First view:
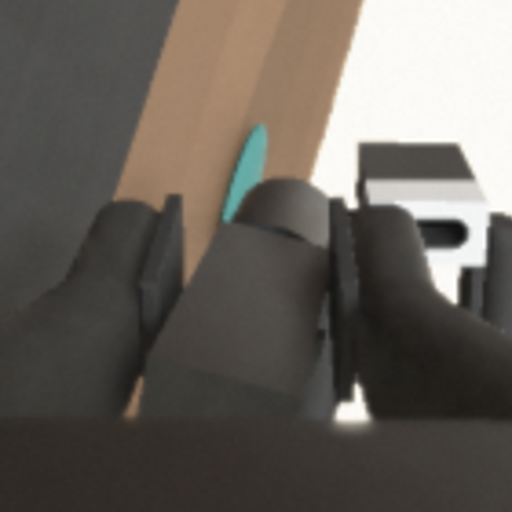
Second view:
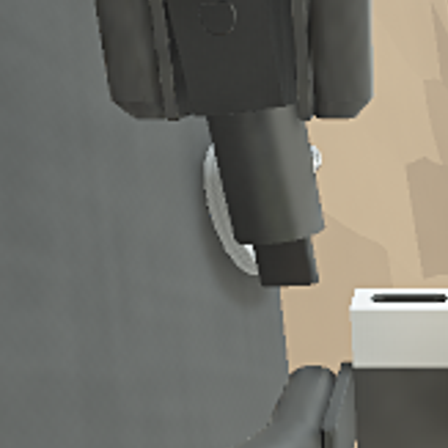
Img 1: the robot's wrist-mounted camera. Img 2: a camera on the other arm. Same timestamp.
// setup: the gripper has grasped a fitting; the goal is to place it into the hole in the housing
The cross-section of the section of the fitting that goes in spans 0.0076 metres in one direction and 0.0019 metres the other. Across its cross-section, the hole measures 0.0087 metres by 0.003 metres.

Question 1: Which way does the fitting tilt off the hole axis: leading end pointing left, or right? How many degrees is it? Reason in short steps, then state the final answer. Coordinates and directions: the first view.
Leading end at [296, 202]
30 mm back along its center line: [253, 316]
If it were straight, that would be at [298, 320]
The difference has a component of 43.0 px left
At about 11.84 px/mm, that's 43.0 / 11.84 = 3.6 mm
Its back end leans asin(3.6 / 30) = 7° that way, so its leading end points right
=> right, 7 degrees
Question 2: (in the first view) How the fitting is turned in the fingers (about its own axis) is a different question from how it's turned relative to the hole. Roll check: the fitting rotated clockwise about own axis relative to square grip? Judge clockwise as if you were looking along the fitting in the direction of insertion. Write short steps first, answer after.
Across its leading end, its midline runs from [263, 193] to [329, 211]
Square in the fingers, that would run from [262, 200] to [330, 204]
So it's rolled about 13° clockwise
=> yes
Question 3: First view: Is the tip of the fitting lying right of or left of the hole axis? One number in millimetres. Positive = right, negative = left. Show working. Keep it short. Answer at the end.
Leading end at [296, 202], hole at [427, 233]
Gap along the axis ≈ 0.6 mm
Pushed straight in, it lands at [296, 200]
Its miss has a component of 123.1 px left
Scale that way ≈ 9.03 px/mm
Offset = 123.1 / 9.03 = 13.6 mm
=> -13.6
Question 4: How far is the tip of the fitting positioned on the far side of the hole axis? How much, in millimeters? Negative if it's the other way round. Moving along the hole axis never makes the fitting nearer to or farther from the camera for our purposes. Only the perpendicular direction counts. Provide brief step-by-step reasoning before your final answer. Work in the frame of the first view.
The first view: leading end at [296, 202], hole at [427, 233]
The second view: leading end at [290, 284], hole at [408, 298]
Let g be the gap along the axis, d the offset away from the first view's camera, and s the offset to the right in the first view
s ≈ -13.6 mm
In the first view it looks -7.7 mm out along the axis: 0.38 g + 0.92 d + 0.14 s = -7.7
In the second view it looks 1.8 mm out along the axis: 0.95 g - 0.31 d + 0.06 s = 1.8
Solving: g = 0.6 mm, d = -6.6 mm
=> -6.6
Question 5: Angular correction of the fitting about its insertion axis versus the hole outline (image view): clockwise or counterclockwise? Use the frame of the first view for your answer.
counterclockwise
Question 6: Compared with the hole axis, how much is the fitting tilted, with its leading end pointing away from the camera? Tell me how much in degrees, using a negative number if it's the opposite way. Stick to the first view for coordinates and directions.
2
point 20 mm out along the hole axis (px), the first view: [452, 309]
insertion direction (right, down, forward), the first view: [0.00, -0.38, 0.93]
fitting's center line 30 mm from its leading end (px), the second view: [235, 17]
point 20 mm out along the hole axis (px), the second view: [406, 122]
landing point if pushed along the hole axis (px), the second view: [290, 288]
